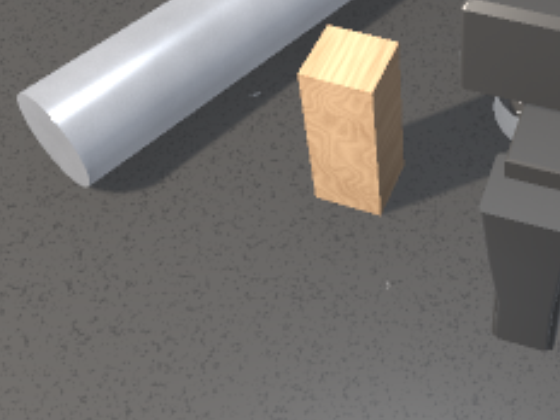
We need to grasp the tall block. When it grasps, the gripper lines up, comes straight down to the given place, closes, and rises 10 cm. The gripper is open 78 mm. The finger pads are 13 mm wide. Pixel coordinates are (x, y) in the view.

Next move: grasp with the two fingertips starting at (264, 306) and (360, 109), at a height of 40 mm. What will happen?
A finger hits the tall block on the way in.
